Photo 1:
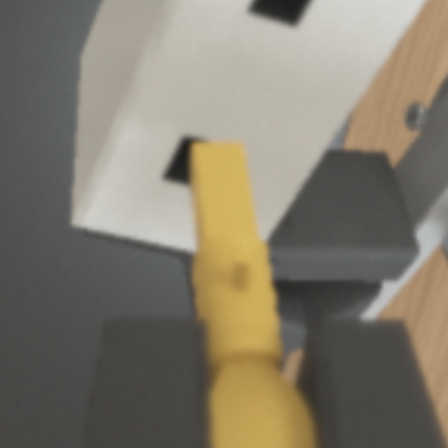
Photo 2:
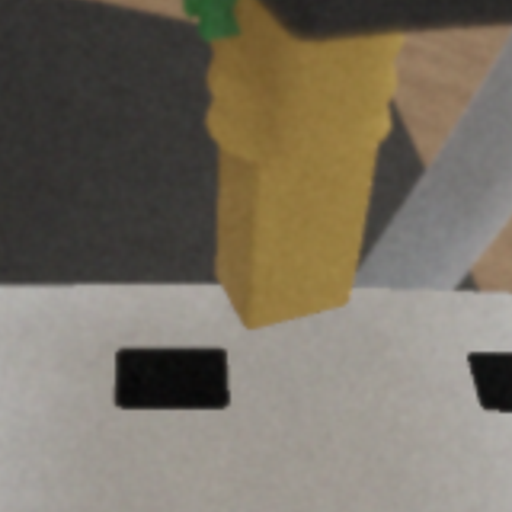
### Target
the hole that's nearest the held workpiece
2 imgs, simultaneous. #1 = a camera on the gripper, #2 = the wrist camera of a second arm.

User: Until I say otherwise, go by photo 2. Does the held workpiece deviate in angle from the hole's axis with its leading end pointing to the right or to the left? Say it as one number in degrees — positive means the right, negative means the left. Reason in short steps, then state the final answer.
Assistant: Leading end at (282, 290)
10 mm back along its center line: (295, 165)
If it were straight, that would be at (298, 160)
The difference has a component of 3.2 px to the left
At about 18.03 px/mm, that's 3.2 / 18.03 = 0.2 mm
Its rear end leans asin(0.2 / 10) = 1° that way, so its leading end points to the right
Answer: +1
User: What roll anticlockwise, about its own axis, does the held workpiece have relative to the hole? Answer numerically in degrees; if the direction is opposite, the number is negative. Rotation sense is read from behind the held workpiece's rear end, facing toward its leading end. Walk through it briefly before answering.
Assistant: Across its leading end, its midline runs from (229, 304) to (333, 278)
Matched to the hole, that would run from (225, 291) to (338, 291)
So it's rolled about 19° anticlockwise
Answer: +19
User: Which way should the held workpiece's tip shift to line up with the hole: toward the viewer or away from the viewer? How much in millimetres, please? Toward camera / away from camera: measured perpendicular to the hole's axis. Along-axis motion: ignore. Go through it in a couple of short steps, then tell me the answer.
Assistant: Photo 2: leading end at (282, 290), hole at (171, 376)
Photo 1: leading end at (216, 165), hole at (194, 163)
Let g be the gap along the axis, d the offset away from photo 2's camera, and s the offset to the right in photo 2
s ≈ 6.8 mm
In photo 2 it looks 5.5 mm out along the axis: 0.67 g + 0.74 d - 0.06 s = 5.5
In photo 1 it looks 0.4 mm out along the axis: 0.69 g - 0.35 d - 0.63 s = 0.4
Solving: g = 7.4 mm, d = 1.3 mm
Answer: Toward, 1.3 mm
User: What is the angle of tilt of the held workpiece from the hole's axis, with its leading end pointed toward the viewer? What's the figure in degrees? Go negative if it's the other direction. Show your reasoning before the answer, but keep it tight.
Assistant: Leading end at (282, 290)
10 mm back along its center line: (295, 165)
If it were straight, that would be at (298, 160)
The difference has a component of 5.7 px toward the viewer
At about 10.12 px/mm, that's 5.7 / 10.12 = 0.6 mm
Its rear end leans asin(0.6 / 10) = 3° that way, so its leading end points away from the viewer
Answer: -3
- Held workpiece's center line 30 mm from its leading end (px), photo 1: (249, 421)
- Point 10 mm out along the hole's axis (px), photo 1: (198, 227)
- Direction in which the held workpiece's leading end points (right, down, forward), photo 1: [-0.05, -0.88, 0.46]
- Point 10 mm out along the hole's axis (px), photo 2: (173, 265)
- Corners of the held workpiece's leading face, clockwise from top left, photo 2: (214, 276), (316, 251), (351, 306), (244, 333)
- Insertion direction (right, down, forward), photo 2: [0.00, 0.59, 0.81]
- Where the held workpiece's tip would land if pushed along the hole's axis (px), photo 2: (272, 370)
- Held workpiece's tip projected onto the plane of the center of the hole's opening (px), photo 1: (211, 119)
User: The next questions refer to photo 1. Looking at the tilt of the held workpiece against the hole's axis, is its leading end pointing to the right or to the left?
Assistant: Left
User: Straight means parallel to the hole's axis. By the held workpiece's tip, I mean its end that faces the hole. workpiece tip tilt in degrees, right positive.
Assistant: -2
